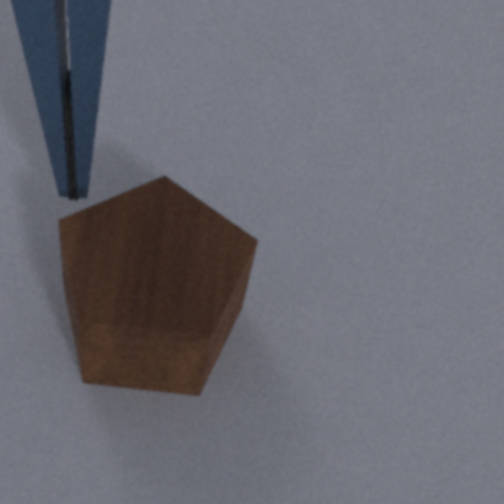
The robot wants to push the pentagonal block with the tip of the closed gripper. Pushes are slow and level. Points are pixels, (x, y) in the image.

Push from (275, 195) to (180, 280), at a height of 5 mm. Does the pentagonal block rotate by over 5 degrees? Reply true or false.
false
